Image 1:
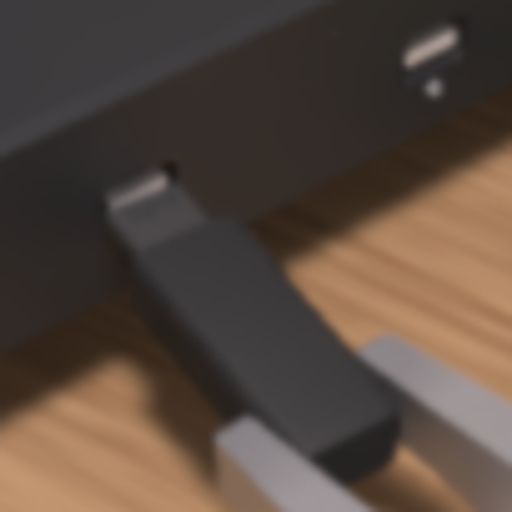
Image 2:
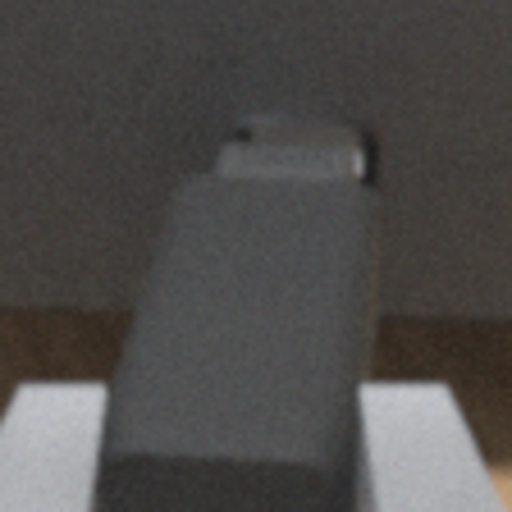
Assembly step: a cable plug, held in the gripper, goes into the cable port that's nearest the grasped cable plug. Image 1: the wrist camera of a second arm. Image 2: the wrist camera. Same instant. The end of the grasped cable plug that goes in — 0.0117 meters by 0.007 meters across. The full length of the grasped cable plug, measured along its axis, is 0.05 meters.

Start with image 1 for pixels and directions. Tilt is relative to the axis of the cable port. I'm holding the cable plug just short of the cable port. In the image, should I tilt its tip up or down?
Down
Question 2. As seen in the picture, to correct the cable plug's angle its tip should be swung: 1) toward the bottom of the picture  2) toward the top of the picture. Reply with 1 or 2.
1
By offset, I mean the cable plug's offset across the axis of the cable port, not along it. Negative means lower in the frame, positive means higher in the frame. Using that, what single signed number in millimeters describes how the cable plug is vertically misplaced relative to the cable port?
-1.6 mm
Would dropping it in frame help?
No
